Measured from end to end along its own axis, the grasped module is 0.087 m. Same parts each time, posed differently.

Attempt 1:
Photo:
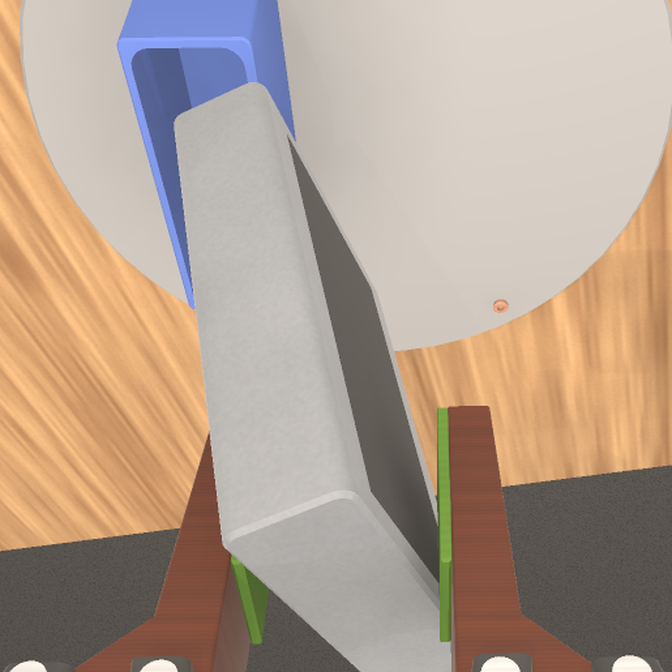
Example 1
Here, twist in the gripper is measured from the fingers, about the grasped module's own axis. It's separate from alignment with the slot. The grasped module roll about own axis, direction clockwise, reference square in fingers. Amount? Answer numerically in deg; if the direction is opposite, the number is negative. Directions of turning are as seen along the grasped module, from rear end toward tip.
-18
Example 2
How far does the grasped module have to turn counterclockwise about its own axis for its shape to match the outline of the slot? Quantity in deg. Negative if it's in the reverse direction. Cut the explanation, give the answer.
-18
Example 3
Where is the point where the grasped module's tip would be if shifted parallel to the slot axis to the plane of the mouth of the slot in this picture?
(290, 193)

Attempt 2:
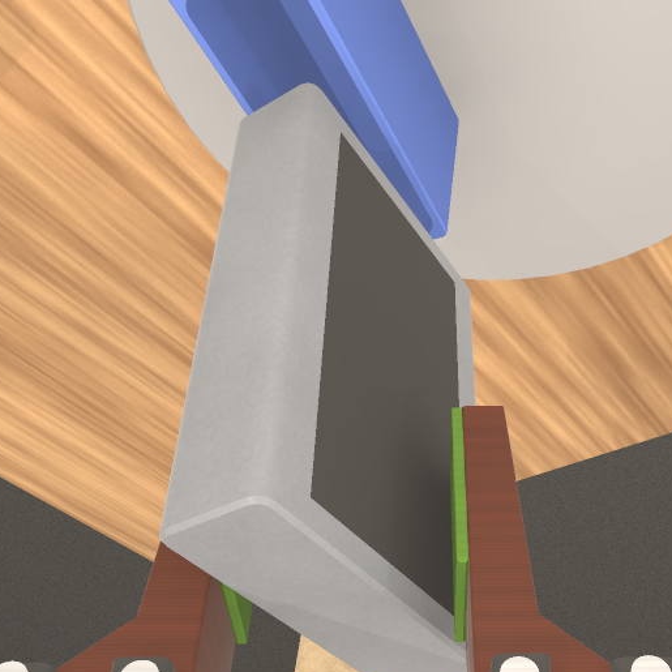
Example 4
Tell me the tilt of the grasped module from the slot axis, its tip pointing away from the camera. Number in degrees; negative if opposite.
4
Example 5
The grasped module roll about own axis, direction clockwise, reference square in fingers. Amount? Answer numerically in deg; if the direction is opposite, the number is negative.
-30
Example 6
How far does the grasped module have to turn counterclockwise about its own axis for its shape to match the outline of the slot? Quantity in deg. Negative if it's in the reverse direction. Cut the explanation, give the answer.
-6
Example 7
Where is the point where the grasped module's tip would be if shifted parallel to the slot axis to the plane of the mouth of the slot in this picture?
(366, 205)

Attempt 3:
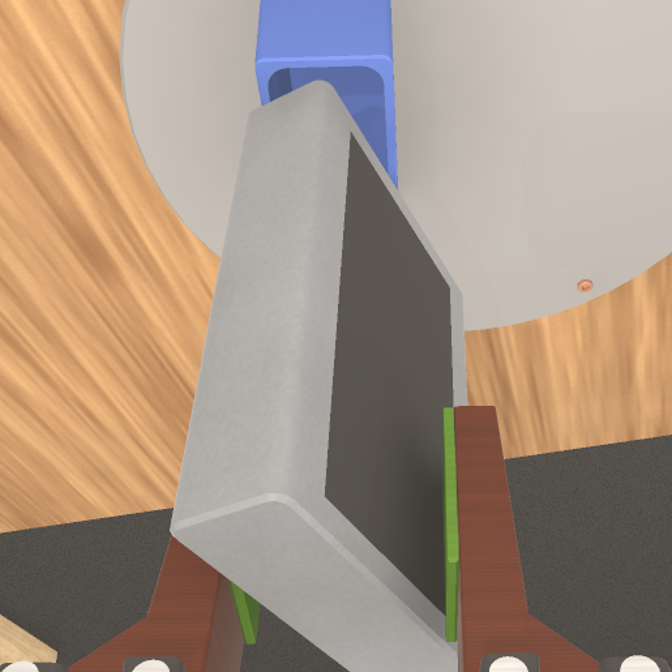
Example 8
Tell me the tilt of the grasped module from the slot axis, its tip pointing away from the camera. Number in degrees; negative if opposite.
5
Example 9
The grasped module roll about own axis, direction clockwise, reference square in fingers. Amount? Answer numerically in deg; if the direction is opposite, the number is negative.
-26
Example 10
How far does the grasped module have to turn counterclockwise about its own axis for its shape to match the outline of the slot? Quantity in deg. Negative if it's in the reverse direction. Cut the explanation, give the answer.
-26
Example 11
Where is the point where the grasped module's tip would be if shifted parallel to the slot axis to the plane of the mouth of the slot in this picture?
(364, 205)

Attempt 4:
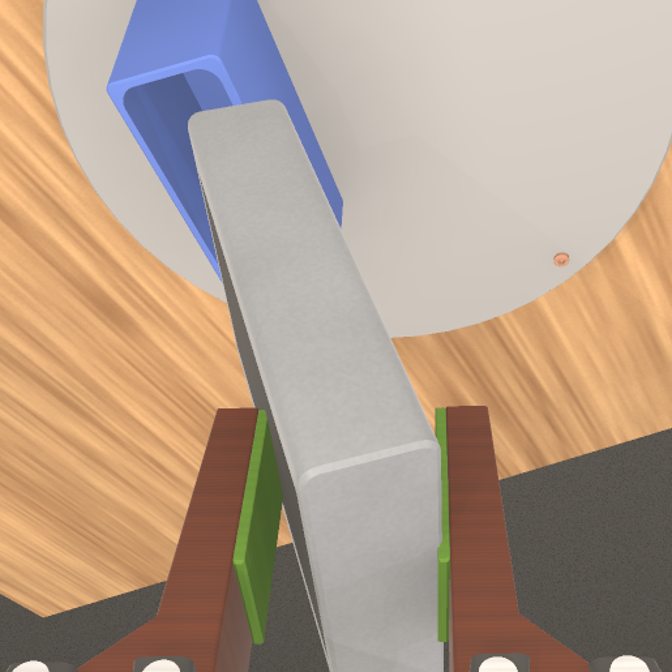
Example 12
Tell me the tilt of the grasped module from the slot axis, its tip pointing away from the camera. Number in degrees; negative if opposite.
10
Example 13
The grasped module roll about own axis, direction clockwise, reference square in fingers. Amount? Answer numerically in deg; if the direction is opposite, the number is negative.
-1
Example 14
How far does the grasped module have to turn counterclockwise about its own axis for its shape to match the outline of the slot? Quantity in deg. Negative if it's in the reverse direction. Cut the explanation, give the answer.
15
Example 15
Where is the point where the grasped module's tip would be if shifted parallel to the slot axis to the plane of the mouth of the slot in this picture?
(266, 194)

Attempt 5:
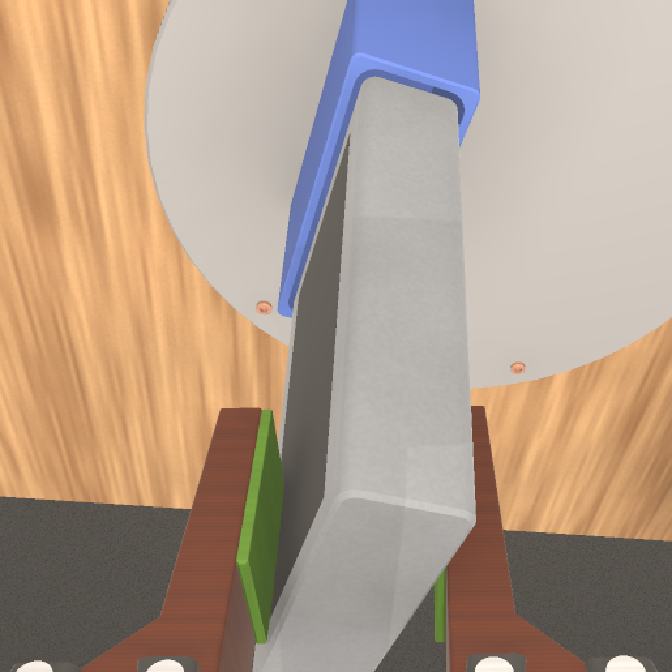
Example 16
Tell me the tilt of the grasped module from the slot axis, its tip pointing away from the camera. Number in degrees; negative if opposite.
0
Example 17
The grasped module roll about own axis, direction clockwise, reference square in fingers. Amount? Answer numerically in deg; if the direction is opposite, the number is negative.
19
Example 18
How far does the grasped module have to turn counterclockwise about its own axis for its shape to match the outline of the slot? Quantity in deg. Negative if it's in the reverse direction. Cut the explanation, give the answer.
0
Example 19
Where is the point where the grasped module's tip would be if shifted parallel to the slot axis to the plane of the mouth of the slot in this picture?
(367, 215)

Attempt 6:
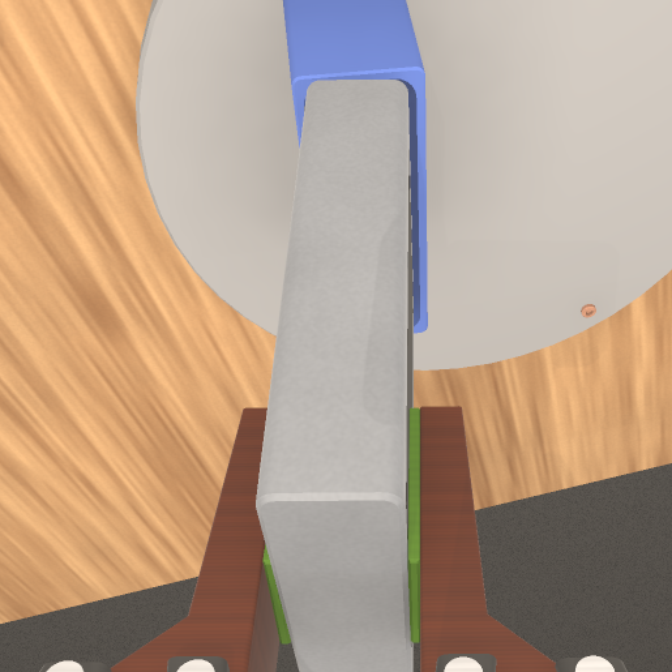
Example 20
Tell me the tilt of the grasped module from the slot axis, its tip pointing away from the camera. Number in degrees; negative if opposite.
0
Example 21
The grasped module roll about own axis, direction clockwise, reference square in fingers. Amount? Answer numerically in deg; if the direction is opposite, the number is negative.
0
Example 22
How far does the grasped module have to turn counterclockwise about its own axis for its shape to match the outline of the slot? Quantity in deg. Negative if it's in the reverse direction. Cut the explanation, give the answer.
0
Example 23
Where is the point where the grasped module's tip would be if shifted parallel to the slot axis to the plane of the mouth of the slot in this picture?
(365, 210)
